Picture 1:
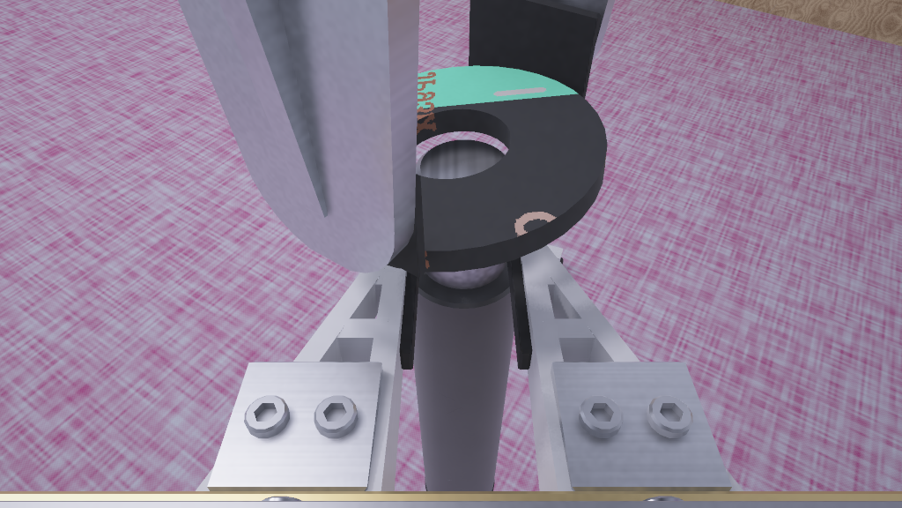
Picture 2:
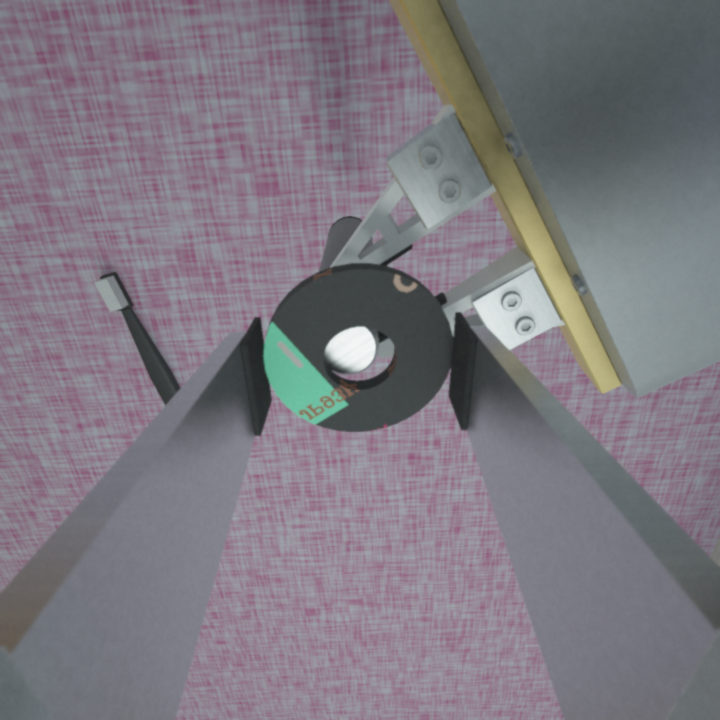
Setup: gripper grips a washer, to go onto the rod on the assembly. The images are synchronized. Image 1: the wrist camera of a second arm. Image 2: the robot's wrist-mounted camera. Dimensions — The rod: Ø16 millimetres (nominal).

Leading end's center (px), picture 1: (456, 164)
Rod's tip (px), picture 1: (464, 165)
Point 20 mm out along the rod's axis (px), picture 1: (466, 43)
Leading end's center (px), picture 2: (358, 350)
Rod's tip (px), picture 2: (346, 348)
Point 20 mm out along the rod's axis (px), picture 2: (344, 390)
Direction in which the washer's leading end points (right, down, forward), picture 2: [-0.09, -0.54, 0.84]
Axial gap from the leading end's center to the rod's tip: 2 mm
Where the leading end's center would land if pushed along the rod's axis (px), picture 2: (358, 346)
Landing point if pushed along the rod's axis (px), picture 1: (455, 177)

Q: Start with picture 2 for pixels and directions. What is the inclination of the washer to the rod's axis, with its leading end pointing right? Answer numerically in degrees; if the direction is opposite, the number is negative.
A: -4

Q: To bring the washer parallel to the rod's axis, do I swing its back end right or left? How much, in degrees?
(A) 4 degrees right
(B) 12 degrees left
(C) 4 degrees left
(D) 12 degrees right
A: C

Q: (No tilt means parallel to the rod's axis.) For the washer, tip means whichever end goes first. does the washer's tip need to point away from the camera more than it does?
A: yes

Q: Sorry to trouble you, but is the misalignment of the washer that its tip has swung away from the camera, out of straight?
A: No

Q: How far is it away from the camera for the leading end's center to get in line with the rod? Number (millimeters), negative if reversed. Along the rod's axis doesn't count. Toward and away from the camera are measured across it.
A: 0
